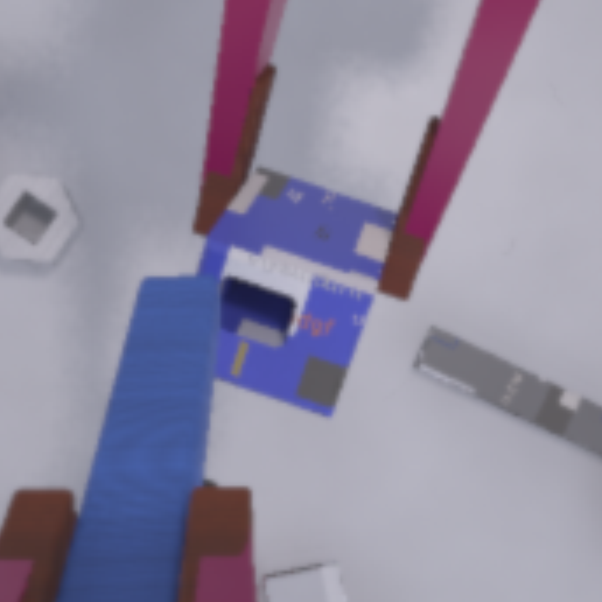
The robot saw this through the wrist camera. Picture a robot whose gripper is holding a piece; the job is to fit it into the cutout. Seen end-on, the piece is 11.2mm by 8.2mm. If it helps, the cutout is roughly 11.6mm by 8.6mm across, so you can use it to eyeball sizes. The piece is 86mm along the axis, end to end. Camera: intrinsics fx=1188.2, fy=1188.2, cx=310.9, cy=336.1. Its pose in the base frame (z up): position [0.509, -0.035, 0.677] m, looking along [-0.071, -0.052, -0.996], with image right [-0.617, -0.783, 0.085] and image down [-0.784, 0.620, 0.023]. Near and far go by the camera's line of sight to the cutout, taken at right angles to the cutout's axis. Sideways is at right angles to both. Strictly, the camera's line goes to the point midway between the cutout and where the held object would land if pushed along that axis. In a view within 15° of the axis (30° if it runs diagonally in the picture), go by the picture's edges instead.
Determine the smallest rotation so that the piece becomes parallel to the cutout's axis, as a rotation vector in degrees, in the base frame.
[-5, 8, -4]
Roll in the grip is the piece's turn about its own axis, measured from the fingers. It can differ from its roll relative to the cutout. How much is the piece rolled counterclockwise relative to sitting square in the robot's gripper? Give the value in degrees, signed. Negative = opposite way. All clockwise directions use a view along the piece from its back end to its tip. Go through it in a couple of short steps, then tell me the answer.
Across its tip, its midline runs from (141, 303) to (219, 300)
Square in the fingers, that would run from (141, 302) to (220, 301)
So it's rolled about 2° counterclockwise
Answer: +2
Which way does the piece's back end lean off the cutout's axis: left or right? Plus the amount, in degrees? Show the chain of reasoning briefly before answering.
Tip at (180, 301)
50 mm back along its center line: (144, 501)
If it were straight, that would be at (62, 476)
The difference has a component of 82.8 px right
At about 9.59 px/mm, that's 82.8 / 9.59 = 8.6 mm
Its back end leans asin(8.6 / 50) = 10° that way, so its tip points left
Answer: right, 10 degrees
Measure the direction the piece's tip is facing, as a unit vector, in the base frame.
[0.30, -0.31, -0.90]
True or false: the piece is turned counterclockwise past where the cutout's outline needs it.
True
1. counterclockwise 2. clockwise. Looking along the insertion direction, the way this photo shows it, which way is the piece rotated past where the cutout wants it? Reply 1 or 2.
1
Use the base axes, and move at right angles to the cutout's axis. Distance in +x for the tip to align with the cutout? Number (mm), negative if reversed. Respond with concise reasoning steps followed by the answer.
Move right ≈ 9.6 mm, along [-0.93, -0.36, 0.00]
Move away from the camera ≈ -3.5 mm, along [-0.33, 0.84, -0.43]
x: 9.6 × -0.93 + -3.5 × -0.33 = -7.8 mm
Answer: -7.8
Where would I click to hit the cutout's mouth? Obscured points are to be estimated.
(253, 311)
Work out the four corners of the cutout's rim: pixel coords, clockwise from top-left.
(222, 272), (299, 298), (283, 350), (207, 324)
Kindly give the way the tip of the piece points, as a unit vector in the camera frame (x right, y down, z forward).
[-0.02, -0.44, 0.90]
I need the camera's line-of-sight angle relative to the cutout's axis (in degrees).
25 degrees
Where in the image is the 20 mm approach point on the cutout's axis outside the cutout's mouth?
(223, 369)
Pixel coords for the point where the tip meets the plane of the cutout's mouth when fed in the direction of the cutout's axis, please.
(184, 296)
